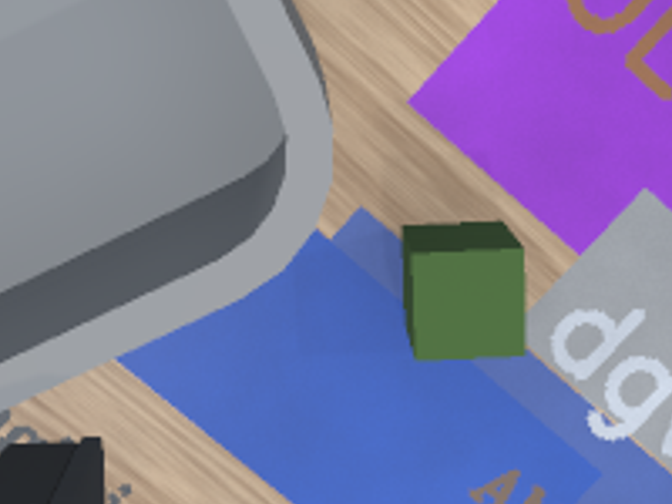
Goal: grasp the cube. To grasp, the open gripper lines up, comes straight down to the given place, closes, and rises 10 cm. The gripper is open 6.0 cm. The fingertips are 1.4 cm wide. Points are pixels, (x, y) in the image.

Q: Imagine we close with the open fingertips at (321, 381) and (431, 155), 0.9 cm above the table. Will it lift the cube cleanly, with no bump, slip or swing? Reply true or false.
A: false
